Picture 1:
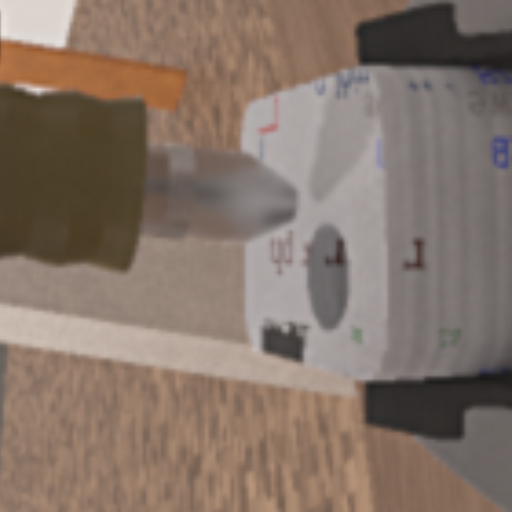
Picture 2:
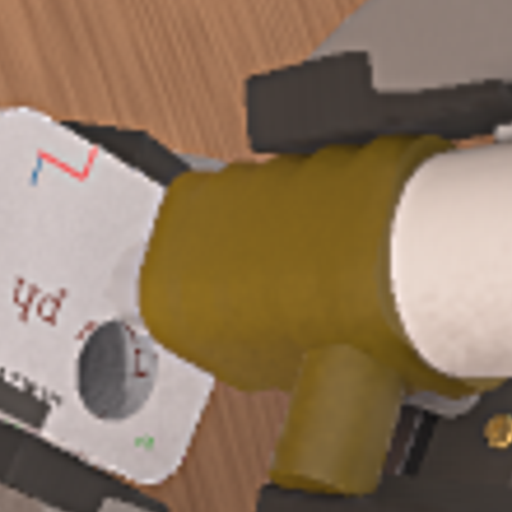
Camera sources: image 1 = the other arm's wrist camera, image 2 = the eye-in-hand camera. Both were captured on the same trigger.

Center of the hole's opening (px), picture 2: (117, 370)
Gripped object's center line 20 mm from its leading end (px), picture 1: (110, 184)
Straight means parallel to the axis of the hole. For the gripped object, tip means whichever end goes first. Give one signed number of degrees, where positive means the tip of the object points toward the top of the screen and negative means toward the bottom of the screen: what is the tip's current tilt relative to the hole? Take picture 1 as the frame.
-6.7
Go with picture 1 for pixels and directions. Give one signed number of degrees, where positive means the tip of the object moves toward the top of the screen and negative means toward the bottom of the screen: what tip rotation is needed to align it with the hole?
6.7
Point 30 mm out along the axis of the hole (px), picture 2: (295, 416)
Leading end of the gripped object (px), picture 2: (120, 289)
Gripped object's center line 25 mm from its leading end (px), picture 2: (271, 278)
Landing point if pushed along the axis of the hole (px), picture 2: (110, 287)
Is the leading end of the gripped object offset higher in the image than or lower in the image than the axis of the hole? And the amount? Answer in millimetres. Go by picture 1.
7 mm higher
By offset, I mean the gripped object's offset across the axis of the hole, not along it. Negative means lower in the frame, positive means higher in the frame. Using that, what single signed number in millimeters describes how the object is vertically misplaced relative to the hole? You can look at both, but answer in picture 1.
+7 mm
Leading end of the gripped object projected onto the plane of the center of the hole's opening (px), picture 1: (308, 204)
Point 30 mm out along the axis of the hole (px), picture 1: (44, 284)
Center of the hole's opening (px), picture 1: (327, 276)
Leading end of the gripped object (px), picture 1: (291, 204)
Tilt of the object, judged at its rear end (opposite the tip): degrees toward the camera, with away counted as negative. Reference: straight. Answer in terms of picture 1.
-2.6°
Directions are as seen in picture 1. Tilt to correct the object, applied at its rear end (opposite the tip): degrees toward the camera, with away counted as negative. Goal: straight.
2.6°
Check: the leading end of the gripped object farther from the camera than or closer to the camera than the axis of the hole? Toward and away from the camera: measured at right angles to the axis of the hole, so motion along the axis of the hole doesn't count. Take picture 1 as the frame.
Farther
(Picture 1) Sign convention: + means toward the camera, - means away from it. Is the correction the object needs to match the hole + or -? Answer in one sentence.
The correction is +.
